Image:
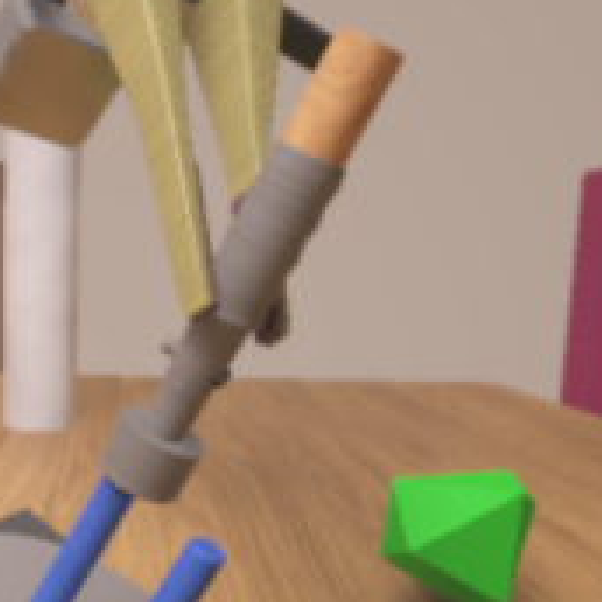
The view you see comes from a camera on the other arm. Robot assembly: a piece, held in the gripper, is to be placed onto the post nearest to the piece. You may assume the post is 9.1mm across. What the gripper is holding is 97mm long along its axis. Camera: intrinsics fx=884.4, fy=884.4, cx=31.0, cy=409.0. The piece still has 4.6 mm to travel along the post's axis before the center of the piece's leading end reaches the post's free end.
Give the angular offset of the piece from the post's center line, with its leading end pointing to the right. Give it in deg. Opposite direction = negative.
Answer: 2

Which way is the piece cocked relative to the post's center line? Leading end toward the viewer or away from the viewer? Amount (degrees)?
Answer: away, 2 degrees

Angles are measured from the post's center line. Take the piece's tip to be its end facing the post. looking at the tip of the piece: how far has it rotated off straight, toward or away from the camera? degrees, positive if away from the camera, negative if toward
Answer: +2°

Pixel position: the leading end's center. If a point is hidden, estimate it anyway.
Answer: (138, 477)

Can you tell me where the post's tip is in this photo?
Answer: (121, 483)

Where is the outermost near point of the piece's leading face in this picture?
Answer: (128, 493)

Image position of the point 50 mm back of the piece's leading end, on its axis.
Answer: (245, 277)

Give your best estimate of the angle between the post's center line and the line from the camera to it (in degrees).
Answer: 67 degrees

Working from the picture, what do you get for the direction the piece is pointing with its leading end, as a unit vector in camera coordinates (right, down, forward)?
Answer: [-0.38, 0.83, 0.41]

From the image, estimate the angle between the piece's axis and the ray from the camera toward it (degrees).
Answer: 65 degrees

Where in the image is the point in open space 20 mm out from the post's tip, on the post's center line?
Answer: (164, 411)

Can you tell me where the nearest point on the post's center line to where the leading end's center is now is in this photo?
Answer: (131, 467)

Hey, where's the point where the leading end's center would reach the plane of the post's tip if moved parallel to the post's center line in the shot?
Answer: (128, 493)
